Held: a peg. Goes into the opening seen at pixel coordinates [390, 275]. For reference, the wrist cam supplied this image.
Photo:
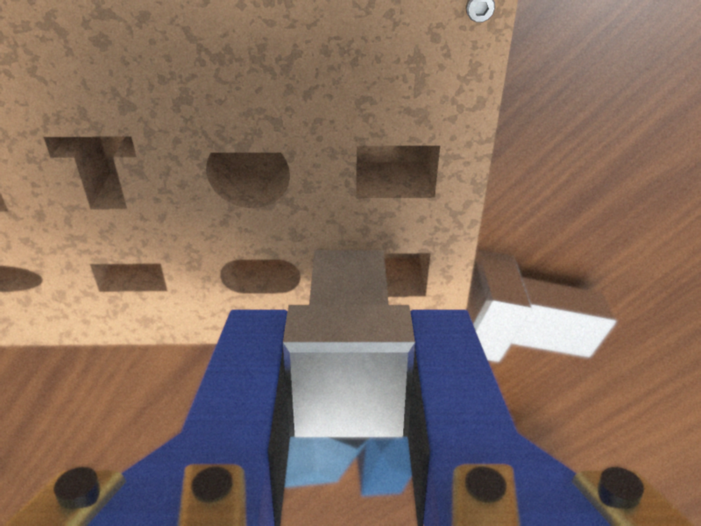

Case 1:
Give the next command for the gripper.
Tilt the peg's tail end 9 degrees further from the camera, pivoting on its leading end. Shift the peg 8 mm to the right and 3 mm further from the camera. Then guide it straight in.
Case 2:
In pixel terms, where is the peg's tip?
(348, 270)
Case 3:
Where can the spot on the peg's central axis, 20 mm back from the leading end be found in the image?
(348, 333)
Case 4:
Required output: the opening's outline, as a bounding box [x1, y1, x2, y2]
[353, 253, 430, 297]
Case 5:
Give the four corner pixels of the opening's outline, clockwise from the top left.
(353, 253), (430, 253), (426, 296), (353, 297)
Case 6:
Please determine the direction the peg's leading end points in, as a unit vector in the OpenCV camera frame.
[0.00, -0.51, 0.86]
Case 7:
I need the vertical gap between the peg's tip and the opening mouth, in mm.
2
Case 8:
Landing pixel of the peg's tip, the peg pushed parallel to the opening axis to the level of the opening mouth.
(348, 265)
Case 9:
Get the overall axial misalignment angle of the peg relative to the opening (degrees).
9
